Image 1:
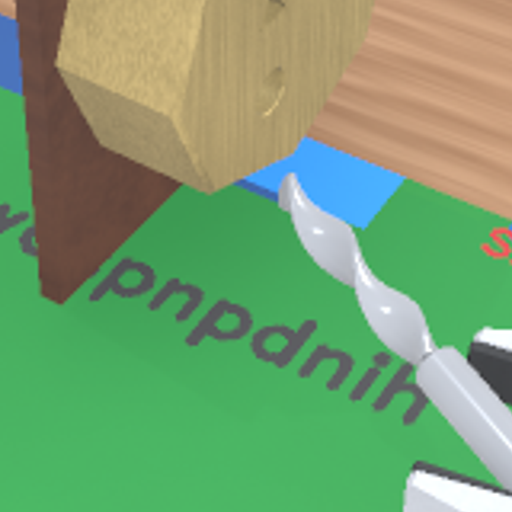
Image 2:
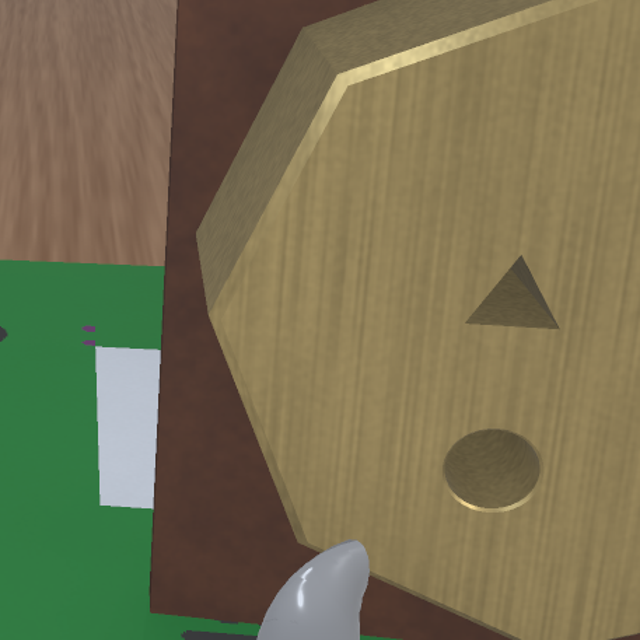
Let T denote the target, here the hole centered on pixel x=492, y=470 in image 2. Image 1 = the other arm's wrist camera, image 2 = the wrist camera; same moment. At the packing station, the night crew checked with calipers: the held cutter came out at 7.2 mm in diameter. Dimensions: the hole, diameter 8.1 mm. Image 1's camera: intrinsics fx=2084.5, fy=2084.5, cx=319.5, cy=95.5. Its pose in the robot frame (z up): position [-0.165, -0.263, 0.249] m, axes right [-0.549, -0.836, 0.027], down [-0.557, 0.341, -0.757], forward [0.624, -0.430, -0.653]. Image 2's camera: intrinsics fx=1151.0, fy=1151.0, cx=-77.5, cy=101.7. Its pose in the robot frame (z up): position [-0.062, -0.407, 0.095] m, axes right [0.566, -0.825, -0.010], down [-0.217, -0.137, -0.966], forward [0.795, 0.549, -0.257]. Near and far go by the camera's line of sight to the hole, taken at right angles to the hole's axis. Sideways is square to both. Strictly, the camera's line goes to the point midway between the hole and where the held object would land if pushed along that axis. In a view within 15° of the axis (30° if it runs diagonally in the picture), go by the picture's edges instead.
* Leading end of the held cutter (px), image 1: (287, 190)
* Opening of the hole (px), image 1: (271, 91)
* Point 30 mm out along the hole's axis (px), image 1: (437, 163)
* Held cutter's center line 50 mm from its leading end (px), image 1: (474, 410)
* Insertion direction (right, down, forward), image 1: [-0.85, -0.36, 0.39]
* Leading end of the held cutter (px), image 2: (347, 575)
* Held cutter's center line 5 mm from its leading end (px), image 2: (328, 608)
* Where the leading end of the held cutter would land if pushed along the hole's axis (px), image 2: (323, 490)
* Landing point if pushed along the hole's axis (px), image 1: (219, 160)
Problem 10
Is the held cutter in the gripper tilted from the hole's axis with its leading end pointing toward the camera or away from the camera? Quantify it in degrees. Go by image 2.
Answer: Away, 12°
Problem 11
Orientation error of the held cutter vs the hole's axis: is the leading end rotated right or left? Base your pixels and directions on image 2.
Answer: Right
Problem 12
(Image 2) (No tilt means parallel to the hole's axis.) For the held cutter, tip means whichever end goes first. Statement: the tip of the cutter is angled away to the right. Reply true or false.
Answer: true
